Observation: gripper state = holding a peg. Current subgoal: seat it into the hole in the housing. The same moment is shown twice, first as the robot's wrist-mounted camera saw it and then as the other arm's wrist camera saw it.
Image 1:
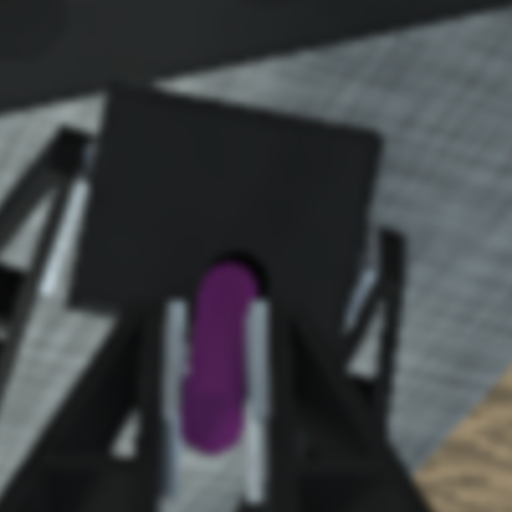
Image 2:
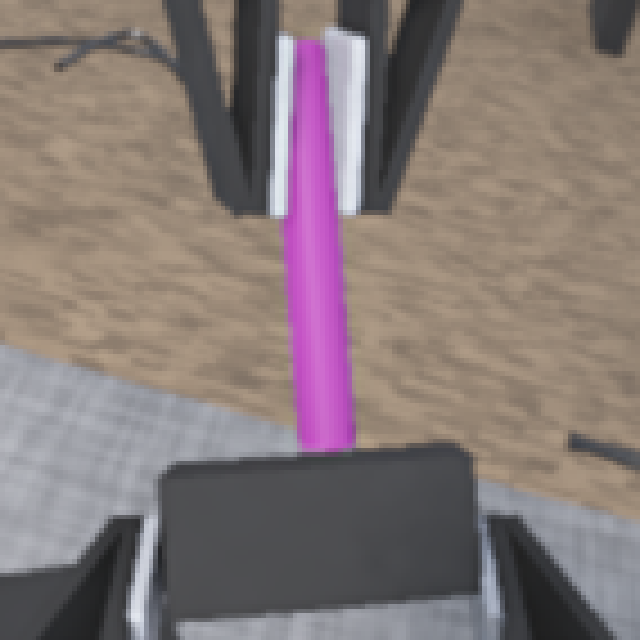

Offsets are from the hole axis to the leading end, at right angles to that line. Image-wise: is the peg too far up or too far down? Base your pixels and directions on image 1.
Too far down
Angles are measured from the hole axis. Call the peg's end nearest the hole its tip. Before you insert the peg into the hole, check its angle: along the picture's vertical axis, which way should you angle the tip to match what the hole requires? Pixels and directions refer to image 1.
Down
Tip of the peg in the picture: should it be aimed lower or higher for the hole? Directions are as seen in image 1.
lower
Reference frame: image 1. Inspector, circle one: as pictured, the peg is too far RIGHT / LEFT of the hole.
Left
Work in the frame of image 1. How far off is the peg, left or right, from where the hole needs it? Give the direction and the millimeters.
1 mm left
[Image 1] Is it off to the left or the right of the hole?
left
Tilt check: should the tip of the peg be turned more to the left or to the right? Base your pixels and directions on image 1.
left
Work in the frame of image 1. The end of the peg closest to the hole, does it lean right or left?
It leans right.
